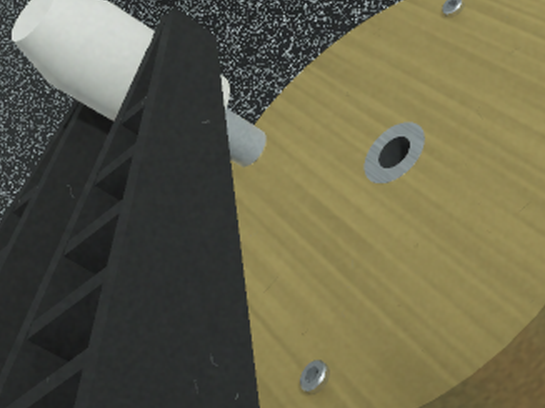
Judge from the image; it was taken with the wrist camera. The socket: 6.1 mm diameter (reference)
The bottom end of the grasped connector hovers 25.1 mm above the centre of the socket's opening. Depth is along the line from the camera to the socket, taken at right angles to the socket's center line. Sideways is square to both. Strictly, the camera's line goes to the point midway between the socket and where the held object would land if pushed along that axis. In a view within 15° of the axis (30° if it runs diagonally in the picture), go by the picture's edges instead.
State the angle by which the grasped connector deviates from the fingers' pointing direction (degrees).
83
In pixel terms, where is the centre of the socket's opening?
(394, 152)
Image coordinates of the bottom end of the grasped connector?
(255, 151)
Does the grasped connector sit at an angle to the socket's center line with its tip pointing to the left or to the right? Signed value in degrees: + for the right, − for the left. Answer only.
11
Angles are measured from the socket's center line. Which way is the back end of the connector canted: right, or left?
It's canted left.
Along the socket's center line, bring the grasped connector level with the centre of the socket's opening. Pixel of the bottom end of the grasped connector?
(352, 248)
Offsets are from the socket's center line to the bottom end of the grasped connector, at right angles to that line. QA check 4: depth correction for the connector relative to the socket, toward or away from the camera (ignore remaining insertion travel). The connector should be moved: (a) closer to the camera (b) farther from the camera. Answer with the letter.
b
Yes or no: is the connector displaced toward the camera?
Yes
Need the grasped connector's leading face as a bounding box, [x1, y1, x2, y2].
[246, 138, 265, 163]
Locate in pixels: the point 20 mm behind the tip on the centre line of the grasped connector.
(147, 83)
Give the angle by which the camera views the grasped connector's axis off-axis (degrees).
58
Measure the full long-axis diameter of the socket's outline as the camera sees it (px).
38
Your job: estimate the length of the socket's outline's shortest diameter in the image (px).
23
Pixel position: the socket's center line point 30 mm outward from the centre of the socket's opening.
(289, 34)
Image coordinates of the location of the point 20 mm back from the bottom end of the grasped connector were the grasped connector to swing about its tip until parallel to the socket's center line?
(167, 61)
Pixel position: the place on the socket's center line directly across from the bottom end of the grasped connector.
(307, 55)
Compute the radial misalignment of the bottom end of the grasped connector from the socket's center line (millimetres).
17.1
